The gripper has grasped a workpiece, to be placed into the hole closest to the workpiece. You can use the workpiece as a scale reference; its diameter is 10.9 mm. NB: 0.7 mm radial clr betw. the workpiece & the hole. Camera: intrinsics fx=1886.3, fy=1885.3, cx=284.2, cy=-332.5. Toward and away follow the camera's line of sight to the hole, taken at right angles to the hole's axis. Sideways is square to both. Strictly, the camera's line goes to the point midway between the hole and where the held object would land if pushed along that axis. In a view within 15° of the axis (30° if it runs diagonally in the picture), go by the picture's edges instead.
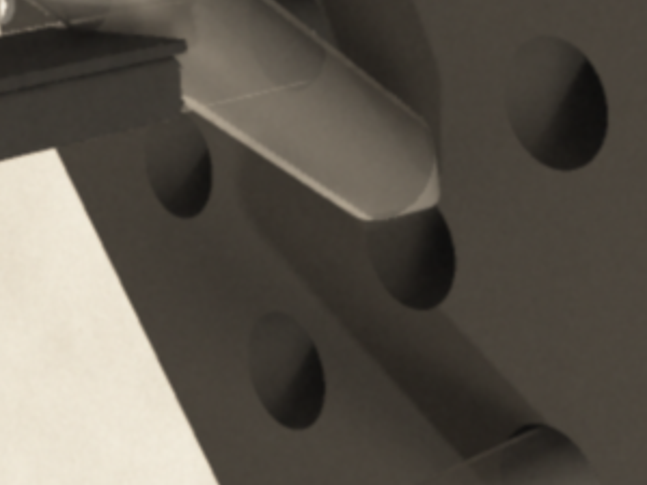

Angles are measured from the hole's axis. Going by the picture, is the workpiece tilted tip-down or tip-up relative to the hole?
tip-down

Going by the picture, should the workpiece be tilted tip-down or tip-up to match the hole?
tip-up

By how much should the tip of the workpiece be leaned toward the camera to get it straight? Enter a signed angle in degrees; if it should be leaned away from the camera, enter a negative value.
26°

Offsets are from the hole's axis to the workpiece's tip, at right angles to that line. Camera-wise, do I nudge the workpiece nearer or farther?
farther

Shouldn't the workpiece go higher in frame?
No
